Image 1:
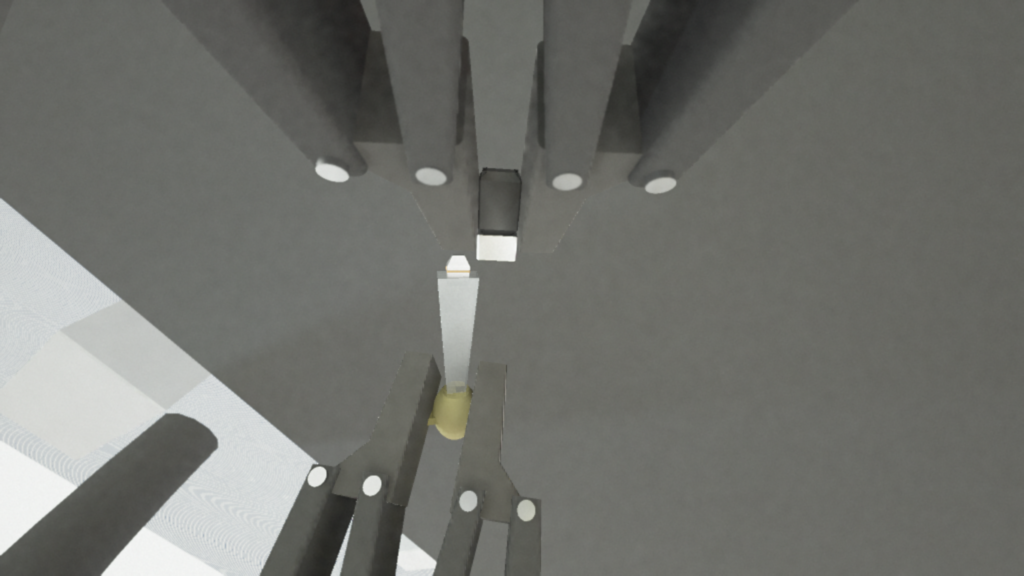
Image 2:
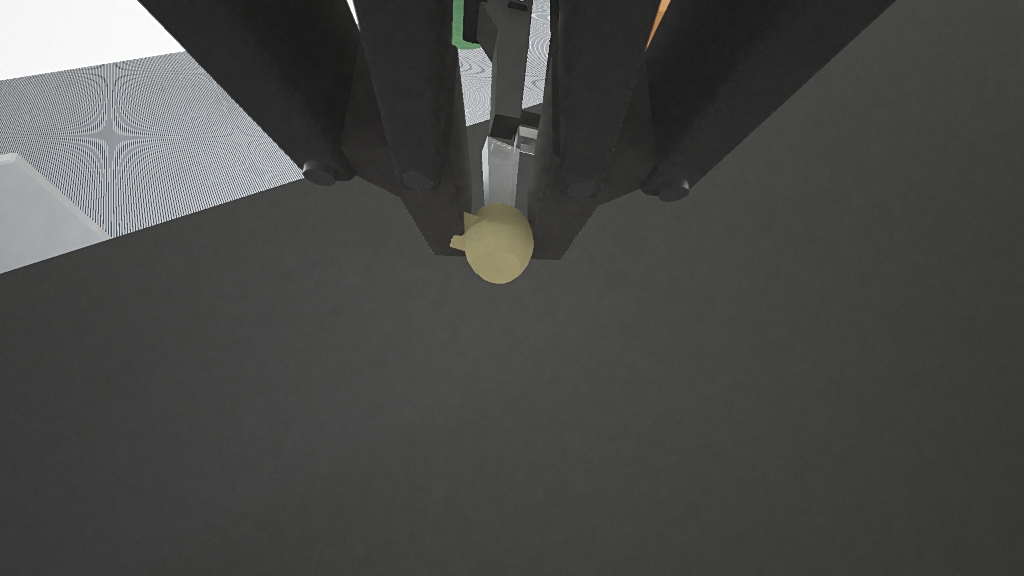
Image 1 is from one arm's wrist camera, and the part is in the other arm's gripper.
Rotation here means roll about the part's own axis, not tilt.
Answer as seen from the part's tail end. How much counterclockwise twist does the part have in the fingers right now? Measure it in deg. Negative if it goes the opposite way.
-19
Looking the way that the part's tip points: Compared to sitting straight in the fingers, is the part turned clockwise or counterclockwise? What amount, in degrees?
Clockwise, 19°
